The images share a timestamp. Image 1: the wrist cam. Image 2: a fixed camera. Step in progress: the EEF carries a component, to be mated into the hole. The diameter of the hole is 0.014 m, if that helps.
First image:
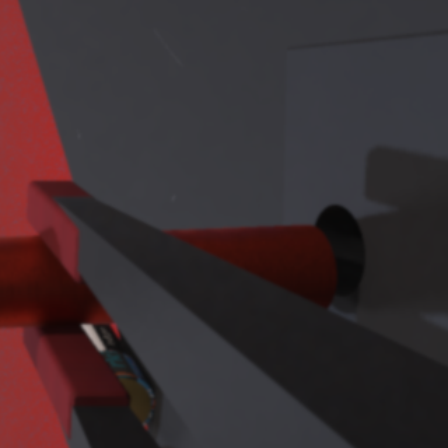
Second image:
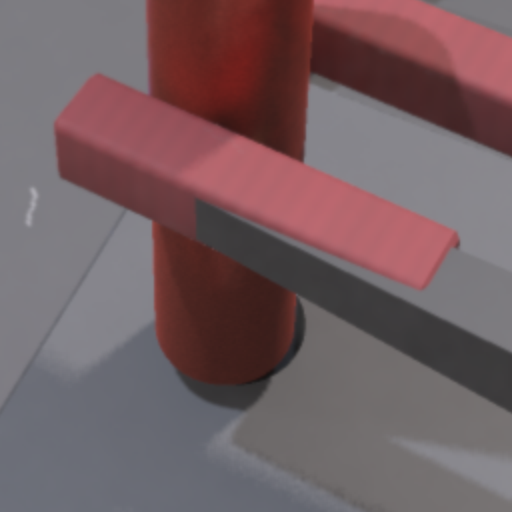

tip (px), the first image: [310, 269]
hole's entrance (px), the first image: [337, 250]
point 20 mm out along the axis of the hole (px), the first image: [206, 255]
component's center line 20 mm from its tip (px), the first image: [180, 274]
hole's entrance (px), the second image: [236, 322]
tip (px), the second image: [224, 323]
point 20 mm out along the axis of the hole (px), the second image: [239, 207]
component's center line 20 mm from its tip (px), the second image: [226, 205]
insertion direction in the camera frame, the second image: [-0.02, 0.70, 0.72]
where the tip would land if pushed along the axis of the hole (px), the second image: [224, 345]
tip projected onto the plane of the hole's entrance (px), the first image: [336, 268]

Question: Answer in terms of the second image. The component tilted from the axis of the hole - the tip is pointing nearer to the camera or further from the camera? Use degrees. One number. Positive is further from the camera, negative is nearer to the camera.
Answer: 0

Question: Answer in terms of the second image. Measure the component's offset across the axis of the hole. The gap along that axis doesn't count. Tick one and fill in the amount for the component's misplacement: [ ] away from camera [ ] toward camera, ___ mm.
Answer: Toward camera, 2.5 mm

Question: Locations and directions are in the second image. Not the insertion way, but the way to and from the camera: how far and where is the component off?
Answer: 2.5 mm too close to the camera

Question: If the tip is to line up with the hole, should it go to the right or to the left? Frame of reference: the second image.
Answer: right

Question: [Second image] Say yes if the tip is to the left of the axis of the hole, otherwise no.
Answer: yes

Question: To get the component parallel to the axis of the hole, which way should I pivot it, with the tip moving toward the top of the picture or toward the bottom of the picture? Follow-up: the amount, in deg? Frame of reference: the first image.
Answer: 0°
